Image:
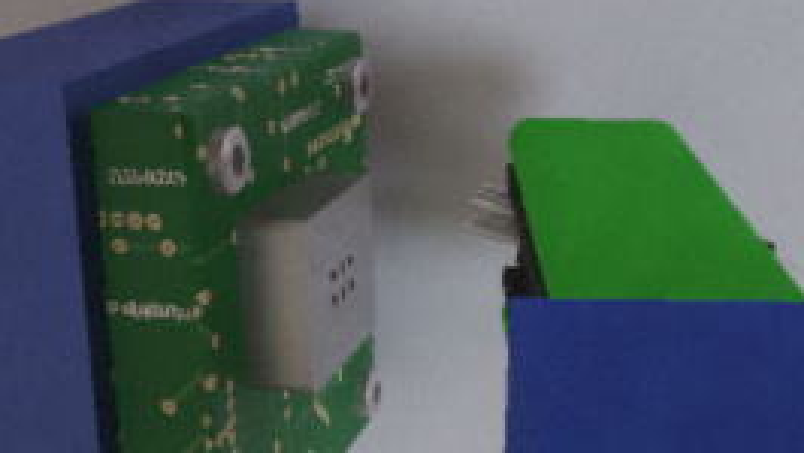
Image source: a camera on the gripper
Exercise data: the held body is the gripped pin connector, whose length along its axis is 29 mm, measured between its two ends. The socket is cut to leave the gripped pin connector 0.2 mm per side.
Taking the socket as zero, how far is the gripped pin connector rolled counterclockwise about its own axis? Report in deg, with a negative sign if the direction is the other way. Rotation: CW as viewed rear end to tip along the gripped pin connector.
0
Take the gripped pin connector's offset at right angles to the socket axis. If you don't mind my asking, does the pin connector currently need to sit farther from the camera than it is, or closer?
closer
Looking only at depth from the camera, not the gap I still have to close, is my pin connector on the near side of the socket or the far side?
It's on the far side.
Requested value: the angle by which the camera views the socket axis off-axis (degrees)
72
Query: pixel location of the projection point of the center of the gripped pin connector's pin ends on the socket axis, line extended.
[463, 286]
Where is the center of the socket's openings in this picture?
[343, 279]
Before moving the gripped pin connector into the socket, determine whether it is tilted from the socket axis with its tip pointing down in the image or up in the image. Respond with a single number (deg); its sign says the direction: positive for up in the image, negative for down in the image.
12
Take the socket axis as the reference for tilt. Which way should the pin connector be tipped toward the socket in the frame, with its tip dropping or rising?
dropping
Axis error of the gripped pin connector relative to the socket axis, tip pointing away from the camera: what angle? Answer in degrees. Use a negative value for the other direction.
-3
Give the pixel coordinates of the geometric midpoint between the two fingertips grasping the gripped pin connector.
[587, 226]
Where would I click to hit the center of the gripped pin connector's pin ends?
[474, 207]
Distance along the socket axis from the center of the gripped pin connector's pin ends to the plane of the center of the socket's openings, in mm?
12.2 mm
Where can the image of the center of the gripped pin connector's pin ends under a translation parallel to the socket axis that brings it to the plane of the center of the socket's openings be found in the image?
[356, 201]
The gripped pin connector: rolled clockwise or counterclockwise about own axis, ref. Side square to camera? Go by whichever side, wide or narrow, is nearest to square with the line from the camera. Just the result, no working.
Counterclockwise
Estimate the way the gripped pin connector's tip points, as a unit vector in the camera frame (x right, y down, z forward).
[-0.95, -0.25, 0.17]
